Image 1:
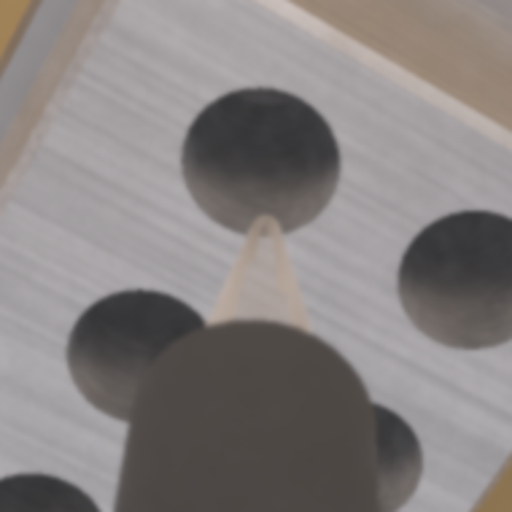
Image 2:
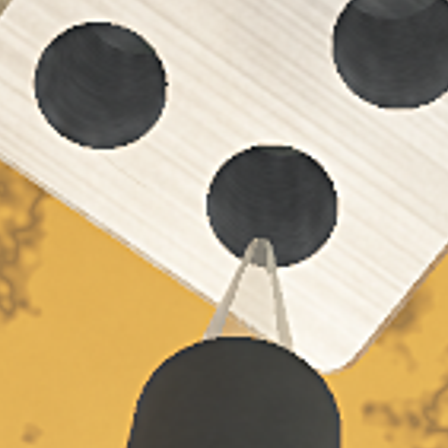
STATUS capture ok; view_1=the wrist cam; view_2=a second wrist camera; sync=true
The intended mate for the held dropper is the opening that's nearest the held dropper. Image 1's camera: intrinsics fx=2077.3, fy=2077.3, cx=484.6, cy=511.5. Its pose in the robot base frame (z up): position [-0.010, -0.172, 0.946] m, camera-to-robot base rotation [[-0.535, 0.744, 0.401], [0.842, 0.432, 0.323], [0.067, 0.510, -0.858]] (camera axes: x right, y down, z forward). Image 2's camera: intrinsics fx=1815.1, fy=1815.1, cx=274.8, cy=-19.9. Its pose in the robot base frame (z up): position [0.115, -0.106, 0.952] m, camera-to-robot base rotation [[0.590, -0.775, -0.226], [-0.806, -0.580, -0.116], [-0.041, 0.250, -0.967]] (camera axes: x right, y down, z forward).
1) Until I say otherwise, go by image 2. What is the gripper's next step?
It's lined up and straight, so push it straight in.
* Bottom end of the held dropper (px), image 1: [265, 228]
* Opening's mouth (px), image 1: [261, 163]
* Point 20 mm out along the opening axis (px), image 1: [254, 253]
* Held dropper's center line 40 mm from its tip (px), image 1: [251, 454]
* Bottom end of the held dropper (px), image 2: [260, 248]
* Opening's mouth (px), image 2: [272, 206]
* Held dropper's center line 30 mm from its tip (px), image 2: [242, 392]
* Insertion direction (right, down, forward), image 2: [0.04, -0.25, 0.97]
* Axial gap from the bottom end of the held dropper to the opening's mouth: 13.2 mm
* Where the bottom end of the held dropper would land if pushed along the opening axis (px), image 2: [266, 200]
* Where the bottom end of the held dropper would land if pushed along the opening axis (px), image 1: [269, 170]
